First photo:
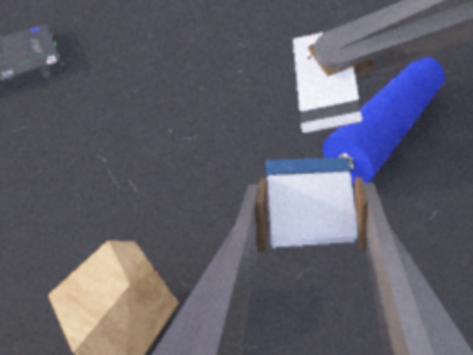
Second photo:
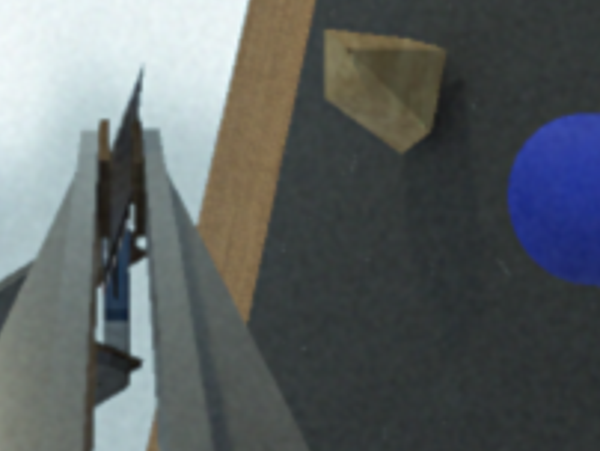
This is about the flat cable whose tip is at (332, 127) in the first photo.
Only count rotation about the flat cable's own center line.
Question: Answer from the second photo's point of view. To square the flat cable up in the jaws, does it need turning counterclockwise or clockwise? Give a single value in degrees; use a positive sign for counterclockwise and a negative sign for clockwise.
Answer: +16
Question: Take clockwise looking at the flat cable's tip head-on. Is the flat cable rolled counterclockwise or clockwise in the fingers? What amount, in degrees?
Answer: counterclockwise, 16°
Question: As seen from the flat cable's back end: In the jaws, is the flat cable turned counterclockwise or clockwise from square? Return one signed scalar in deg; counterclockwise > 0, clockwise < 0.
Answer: -16
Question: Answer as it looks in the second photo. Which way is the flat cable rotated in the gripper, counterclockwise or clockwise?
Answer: clockwise
